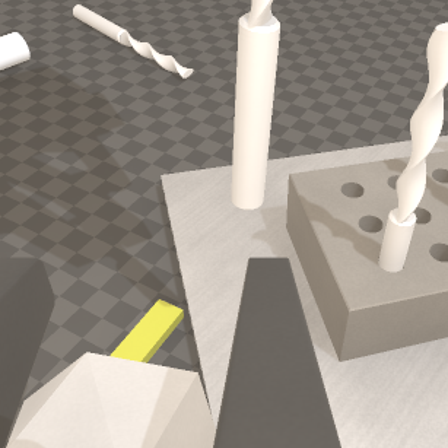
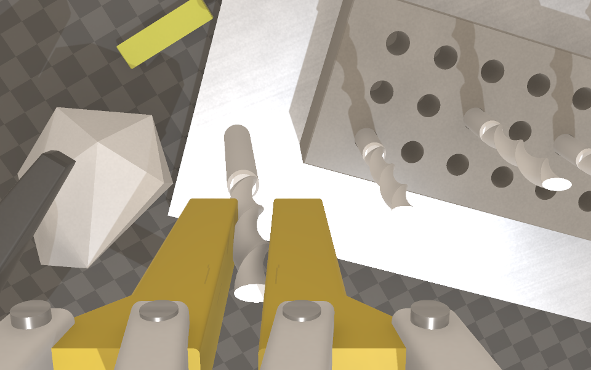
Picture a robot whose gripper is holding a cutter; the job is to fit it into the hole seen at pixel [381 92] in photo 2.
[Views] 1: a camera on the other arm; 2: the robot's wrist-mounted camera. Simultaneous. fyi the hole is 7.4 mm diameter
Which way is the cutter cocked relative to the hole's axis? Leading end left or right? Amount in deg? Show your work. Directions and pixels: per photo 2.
Leading end at (237, 136)
50 mm back along its center line: (245, 202)
If it were straight, that would be at (228, 197)
The difference has a component of 16.3 px right
At about 4.95 px/mm, that's 16.3 / 4.95 = 3.3 mm
Its back end leans asin(3.3 / 50) = 4° that way, so its leading end points left
Final answer: left, 4°

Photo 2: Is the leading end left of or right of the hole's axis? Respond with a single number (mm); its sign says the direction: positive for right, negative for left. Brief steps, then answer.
Leading end at (237, 136), hole at (381, 92)
Gap along the axis ≈ 32.2 mm
Pushed straight in, it lands at (240, 110)
Its miss has a component of 141.2 px left
Scale that way ≈ 3.21 px/mm
Offset = 141.2 / 3.21 = 44.0 mm
Final answer: -44.0

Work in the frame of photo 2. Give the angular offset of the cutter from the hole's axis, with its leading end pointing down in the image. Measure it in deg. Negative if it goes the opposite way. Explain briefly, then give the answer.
Leading end at (237, 136)
50 mm back along its center line: (245, 202)
If it were straight, that would be at (228, 197)
The difference has a component of 5.5 px down in the image
At about 4.66 px/mm, that's 5.5 / 4.66 = 1.2 mm
Its back end leans asin(1.2 / 50) = 1° that way, so its leading end points up in the image
Final answer: -1

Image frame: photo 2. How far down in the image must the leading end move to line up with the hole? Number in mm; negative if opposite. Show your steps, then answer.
Leading end at (237, 136), hole at (381, 92)
Gap along the axis ≈ 32.2 mm
Pushed straight in, it lands at (240, 110)
Its miss has a component of 17.2 px down in the image
Scale that way ≈ 3.17 px/mm
Offset = 17.2 / 3.17 = 5.4 mm
Final answer: -5.4
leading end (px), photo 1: (247, 201)
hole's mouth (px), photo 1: (370, 224)
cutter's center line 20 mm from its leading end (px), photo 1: (252, 122)
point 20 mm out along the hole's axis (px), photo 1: (381, 169)
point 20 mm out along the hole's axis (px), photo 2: (392, 105)
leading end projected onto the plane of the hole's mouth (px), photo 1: (249, 295)

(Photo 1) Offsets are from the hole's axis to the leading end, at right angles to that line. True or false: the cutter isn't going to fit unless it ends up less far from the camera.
False

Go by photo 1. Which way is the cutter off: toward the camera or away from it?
Toward the camera, 31.5 mm.
